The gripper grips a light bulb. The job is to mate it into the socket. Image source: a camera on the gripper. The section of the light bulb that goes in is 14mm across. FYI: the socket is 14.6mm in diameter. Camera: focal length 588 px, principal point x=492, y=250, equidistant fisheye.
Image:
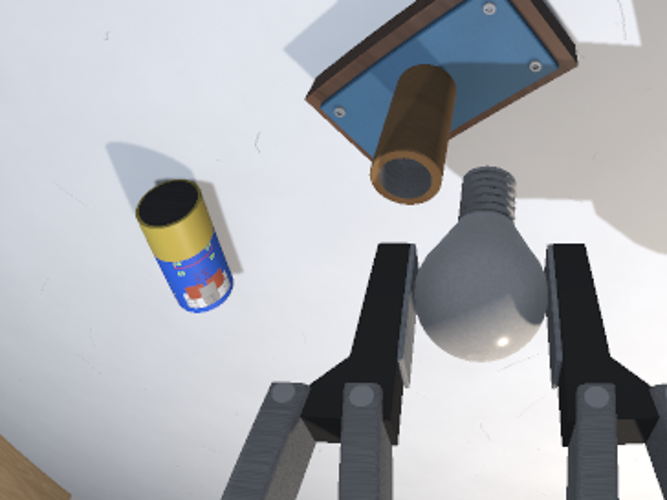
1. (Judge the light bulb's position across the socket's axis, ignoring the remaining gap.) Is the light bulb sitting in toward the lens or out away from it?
in
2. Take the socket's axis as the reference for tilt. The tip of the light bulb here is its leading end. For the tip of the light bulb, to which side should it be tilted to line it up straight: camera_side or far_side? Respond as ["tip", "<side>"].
["tip", "far_side"]
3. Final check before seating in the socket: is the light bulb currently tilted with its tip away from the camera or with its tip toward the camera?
It is tilted with its tip 12.7° toward the camera.
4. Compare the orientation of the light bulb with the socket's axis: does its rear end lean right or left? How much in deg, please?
1.2° right
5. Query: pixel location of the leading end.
x=489, y=181
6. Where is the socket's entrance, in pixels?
x=405, y=178
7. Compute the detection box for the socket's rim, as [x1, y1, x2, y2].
[379, 157, 431, 198]
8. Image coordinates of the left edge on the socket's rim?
x=379, y=175
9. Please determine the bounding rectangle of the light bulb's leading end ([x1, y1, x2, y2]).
[462, 165, 515, 197]
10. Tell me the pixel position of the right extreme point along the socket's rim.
x=431, y=182
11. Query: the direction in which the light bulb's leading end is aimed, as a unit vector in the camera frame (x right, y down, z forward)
[0.05, -0.86, 0.50]
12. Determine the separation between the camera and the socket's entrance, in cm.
16.1 cm
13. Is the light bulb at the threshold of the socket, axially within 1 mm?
no
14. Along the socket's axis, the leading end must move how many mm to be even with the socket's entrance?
7.8 mm
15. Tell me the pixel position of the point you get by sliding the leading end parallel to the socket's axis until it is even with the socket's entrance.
x=490, y=162
